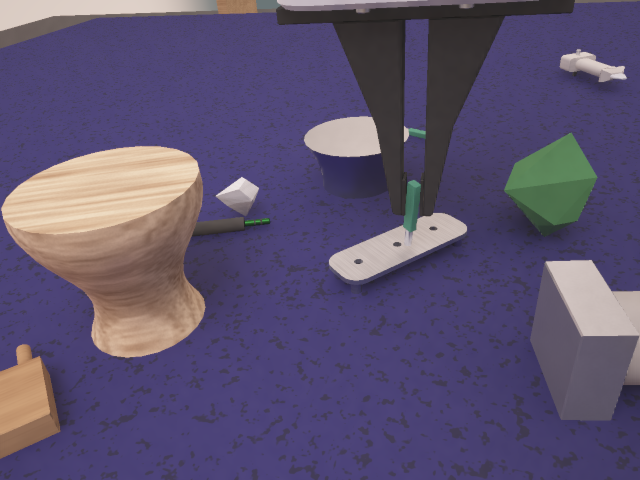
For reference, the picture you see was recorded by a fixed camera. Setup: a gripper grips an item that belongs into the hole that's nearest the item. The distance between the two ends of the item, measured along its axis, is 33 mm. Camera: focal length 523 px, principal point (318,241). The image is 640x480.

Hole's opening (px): (397,244)
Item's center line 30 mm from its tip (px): (413,189)
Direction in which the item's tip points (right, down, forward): [0.02, 0.78, 0.63]
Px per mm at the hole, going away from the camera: 1.2
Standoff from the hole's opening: 2.8 mm
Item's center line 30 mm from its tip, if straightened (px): (408,185)
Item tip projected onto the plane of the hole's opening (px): (407,248)
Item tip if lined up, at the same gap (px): (397,239)
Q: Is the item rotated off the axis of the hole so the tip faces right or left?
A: Left
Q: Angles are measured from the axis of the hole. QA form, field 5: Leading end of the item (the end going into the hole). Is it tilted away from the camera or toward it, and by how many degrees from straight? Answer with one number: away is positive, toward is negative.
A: 5°
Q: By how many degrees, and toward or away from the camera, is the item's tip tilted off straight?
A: 5 degrees, away from the camera.
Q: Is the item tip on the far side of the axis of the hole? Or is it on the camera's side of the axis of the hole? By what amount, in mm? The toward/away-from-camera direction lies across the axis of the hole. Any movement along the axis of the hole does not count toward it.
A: Camera's side, 3.8 mm
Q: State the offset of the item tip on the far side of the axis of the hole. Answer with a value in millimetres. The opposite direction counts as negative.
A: -3.8
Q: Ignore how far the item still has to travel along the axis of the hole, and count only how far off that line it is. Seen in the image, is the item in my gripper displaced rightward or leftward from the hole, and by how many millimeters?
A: Rightward, 4.9 mm
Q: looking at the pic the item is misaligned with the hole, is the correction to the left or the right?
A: to the left
